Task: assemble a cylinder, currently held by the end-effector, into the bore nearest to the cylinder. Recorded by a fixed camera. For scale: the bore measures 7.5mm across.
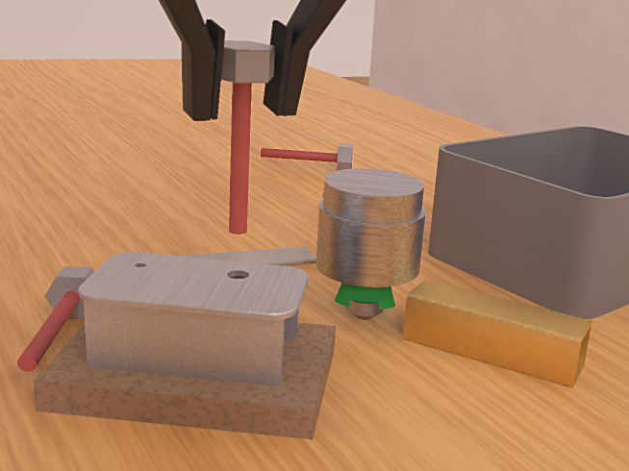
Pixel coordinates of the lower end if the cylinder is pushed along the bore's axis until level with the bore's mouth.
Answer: (237, 270)

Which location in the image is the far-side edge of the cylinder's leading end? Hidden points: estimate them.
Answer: (237, 227)

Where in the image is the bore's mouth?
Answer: (238, 274)

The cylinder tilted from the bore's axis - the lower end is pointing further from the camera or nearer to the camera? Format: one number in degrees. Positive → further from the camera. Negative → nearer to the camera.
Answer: +1

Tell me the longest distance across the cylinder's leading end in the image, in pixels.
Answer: 18

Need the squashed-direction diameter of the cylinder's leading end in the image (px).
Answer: 6

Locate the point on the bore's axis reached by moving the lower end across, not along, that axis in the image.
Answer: (238, 234)

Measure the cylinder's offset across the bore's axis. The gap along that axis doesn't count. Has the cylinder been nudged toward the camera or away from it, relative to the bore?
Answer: Away from it

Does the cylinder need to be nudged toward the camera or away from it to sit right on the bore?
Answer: Toward it

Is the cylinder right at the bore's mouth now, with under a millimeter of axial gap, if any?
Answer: No

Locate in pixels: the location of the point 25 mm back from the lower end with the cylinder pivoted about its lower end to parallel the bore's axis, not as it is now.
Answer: (239, 158)

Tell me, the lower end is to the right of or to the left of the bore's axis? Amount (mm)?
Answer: 0.3 mm left
